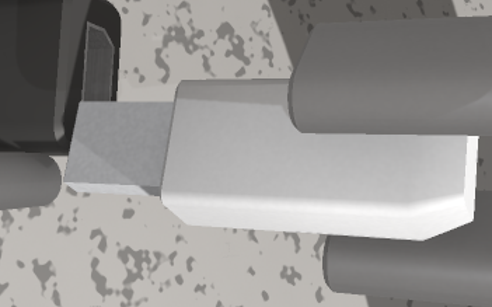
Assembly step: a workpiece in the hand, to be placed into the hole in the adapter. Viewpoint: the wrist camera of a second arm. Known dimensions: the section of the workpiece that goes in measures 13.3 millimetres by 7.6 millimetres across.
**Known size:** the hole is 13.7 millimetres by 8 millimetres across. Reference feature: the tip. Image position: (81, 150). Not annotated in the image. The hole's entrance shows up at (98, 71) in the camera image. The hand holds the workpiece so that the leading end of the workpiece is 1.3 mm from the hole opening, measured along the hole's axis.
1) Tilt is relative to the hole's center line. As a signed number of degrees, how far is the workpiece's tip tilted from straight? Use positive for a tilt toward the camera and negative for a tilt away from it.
+3°
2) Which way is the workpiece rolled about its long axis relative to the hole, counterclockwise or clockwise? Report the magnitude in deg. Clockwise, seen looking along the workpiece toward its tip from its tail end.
clockwise, 15 degrees
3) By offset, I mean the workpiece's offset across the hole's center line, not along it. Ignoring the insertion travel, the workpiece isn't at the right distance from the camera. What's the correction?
Move it farther from the camera.
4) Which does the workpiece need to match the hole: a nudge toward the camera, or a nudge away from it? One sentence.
It needs a nudge away from the camera.
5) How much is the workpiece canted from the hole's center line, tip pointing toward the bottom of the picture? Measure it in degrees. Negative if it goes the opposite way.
-1
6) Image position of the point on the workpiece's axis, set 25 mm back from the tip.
(234, 154)
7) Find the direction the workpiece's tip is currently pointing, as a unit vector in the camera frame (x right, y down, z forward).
[-0.84, 0.00, 0.54]
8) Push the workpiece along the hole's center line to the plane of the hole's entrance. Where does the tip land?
(74, 150)
